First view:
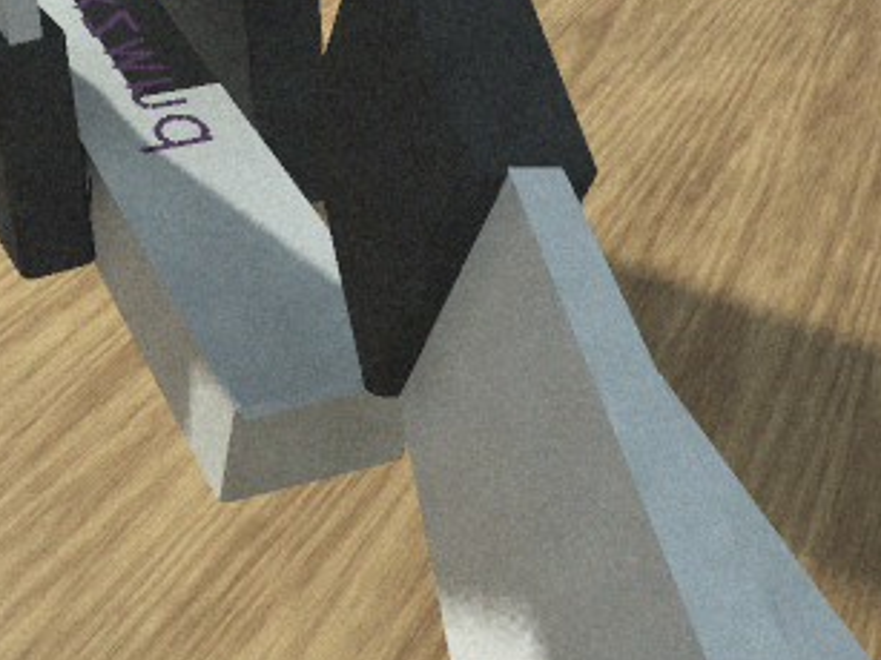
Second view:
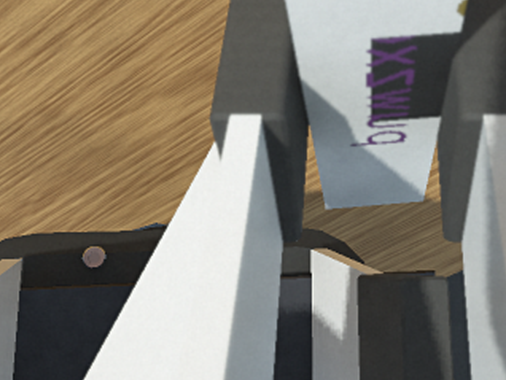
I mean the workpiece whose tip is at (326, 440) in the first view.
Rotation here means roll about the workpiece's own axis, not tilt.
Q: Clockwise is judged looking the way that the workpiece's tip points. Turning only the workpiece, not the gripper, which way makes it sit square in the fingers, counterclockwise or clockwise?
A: clockwise
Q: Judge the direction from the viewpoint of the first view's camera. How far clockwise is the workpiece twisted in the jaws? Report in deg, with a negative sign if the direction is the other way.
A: 5
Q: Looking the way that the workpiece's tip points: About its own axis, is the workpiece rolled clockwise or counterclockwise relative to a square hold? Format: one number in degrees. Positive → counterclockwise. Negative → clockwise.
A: 5
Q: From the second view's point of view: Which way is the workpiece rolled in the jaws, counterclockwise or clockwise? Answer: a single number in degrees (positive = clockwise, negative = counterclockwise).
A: -5
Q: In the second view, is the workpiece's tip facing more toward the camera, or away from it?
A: away
